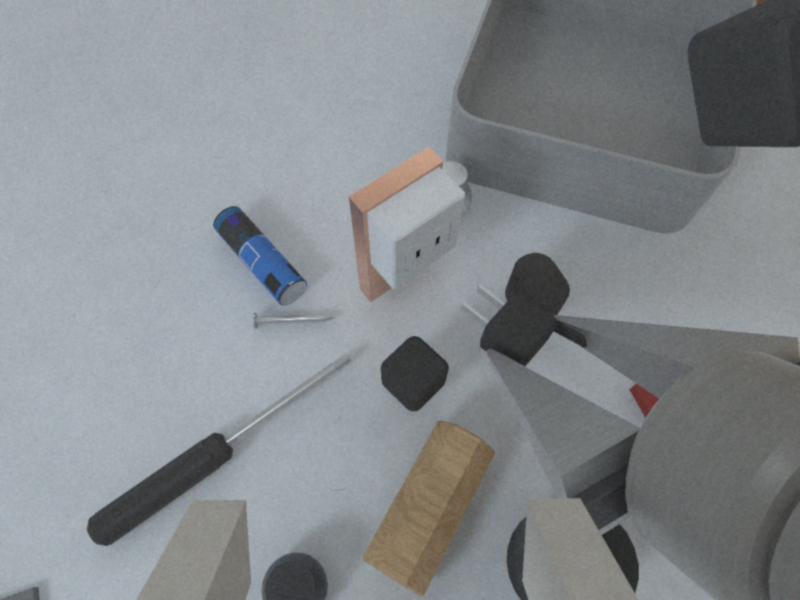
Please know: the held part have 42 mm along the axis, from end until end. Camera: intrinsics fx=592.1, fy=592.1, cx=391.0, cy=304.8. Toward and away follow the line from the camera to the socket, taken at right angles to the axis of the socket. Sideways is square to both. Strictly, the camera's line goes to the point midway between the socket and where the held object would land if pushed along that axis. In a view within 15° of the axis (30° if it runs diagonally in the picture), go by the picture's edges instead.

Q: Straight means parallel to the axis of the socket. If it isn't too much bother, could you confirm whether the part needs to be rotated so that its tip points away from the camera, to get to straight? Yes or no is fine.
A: Yes
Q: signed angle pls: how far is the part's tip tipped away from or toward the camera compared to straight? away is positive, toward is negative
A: -5°
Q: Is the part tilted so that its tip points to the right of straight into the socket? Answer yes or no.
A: no
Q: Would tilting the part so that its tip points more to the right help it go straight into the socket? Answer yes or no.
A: yes
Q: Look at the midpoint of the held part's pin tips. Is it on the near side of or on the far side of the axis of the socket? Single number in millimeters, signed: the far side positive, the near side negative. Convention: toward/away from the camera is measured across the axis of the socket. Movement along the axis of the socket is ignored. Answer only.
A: 5.2
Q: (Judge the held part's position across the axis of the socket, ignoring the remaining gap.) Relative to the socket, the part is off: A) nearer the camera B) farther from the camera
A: B
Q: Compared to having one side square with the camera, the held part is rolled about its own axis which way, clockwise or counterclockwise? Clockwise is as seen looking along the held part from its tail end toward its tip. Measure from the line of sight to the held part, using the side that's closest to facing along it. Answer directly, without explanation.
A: Clockwise
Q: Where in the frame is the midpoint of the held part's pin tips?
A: (469, 296)
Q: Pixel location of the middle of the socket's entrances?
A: (427, 247)
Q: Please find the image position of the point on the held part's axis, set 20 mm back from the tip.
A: (501, 321)
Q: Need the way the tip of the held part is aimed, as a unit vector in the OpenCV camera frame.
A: [-0.74, -0.61, 0.28]
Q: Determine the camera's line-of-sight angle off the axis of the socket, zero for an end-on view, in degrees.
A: 68
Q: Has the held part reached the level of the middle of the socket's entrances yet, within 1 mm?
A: No
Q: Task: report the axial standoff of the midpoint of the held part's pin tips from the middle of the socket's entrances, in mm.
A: 32.3
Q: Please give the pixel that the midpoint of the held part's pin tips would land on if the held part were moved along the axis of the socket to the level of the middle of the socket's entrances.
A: (428, 251)
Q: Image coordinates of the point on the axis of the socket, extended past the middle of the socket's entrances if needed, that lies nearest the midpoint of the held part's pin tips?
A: (469, 292)
